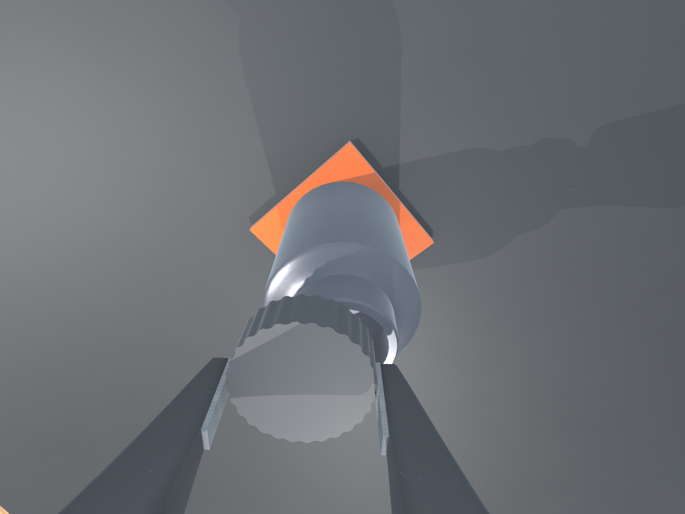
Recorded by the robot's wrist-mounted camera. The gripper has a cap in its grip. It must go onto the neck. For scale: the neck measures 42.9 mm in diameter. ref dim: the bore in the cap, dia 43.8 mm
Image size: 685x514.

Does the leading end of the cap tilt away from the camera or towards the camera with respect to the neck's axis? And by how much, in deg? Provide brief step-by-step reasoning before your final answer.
If it were straight, the cap would be seen about 41° from end-on
It's seen about 37° from end-on
Its back end leans 41 - 37 = 4° towards the camera, so its leading end points away from the camera
Answer: 4° away

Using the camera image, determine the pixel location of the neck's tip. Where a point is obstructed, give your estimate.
[341, 348]

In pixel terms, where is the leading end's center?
[306, 353]

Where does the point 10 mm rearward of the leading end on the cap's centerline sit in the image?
[303, 371]

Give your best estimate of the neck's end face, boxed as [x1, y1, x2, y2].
[286, 301, 397, 388]

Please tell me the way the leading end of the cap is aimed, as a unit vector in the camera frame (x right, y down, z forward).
[0.01, -0.39, 0.92]

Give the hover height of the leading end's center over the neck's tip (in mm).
3.5

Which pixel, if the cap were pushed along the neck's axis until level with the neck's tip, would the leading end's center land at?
[307, 347]

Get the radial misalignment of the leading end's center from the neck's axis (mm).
12.5
